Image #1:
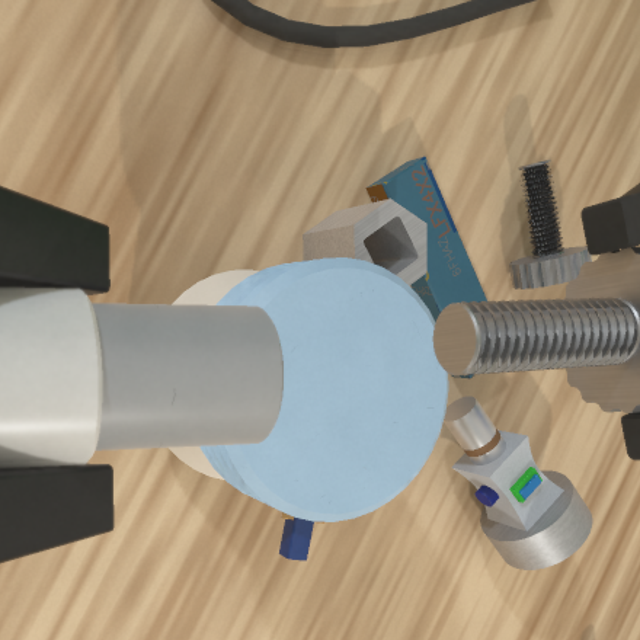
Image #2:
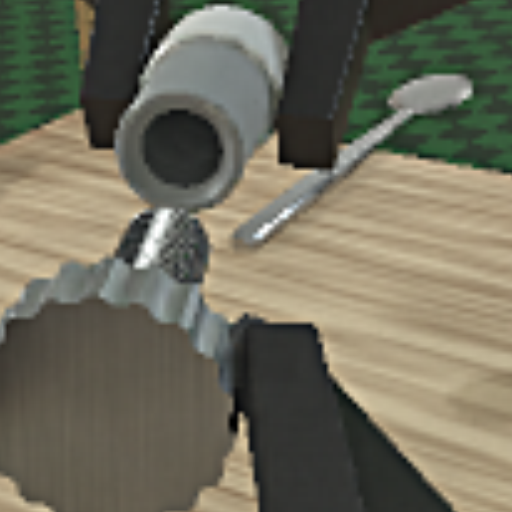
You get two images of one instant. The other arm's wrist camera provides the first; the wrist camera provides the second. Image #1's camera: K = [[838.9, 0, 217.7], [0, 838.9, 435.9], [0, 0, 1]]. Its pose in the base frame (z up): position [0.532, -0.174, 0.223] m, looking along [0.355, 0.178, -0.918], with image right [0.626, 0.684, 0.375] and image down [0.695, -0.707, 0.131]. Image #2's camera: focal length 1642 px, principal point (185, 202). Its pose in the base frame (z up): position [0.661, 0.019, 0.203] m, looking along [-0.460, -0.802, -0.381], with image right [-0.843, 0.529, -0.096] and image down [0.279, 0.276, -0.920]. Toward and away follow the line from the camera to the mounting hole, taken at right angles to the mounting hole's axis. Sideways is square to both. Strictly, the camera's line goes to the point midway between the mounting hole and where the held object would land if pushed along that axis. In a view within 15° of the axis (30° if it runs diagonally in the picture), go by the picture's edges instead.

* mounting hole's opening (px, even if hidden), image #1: (256, 375)
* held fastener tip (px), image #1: (453, 339)
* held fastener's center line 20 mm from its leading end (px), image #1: (570, 333)
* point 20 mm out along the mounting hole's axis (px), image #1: (398, 373)
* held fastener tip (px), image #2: (167, 245)
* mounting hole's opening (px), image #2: (178, 153)
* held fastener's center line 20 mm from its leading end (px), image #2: (134, 330)
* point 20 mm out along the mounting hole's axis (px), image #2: (144, 213)
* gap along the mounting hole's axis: 28.6 mm
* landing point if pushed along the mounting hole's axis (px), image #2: (213, 155)
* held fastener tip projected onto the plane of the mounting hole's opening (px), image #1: (255, 338)
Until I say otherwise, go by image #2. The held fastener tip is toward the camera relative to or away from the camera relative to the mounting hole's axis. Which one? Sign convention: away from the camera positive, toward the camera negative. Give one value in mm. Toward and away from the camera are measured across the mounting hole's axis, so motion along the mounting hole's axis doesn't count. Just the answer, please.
-2.0
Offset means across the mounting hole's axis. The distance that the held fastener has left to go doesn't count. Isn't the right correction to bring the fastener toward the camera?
No
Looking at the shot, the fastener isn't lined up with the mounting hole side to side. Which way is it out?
Right
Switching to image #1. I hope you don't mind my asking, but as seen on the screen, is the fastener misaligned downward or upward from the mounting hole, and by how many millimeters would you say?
Upward, 4.4 mm
